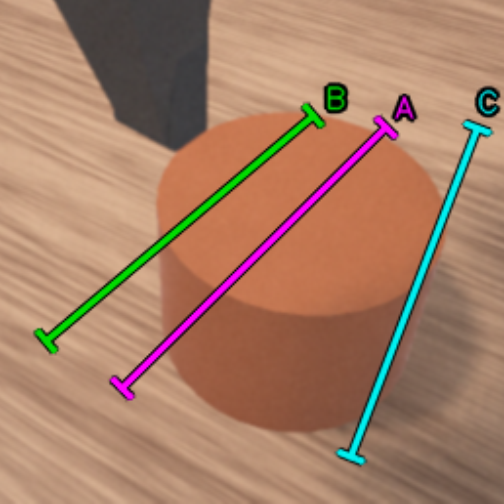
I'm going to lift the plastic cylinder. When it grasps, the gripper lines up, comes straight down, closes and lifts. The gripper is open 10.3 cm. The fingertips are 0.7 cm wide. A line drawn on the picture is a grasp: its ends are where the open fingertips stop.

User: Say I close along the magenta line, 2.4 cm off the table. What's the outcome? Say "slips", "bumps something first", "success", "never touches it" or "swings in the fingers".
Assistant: success
